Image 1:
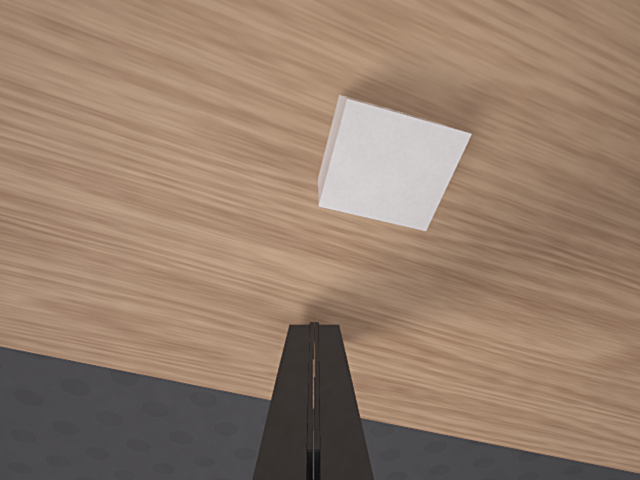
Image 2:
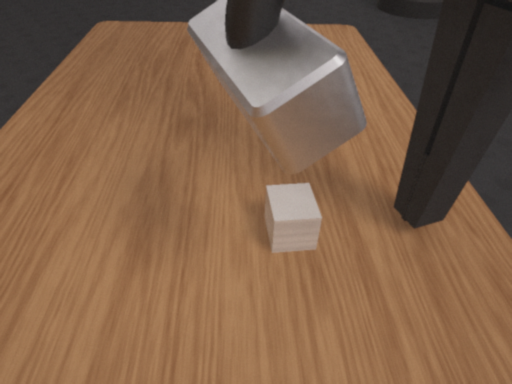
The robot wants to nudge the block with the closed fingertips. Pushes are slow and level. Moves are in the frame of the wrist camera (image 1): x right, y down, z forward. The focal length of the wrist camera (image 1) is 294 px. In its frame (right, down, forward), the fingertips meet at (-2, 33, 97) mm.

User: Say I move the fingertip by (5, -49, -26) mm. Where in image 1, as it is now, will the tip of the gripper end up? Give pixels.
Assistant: (331, 174)

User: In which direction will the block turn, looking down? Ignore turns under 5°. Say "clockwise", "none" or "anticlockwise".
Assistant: clockwise
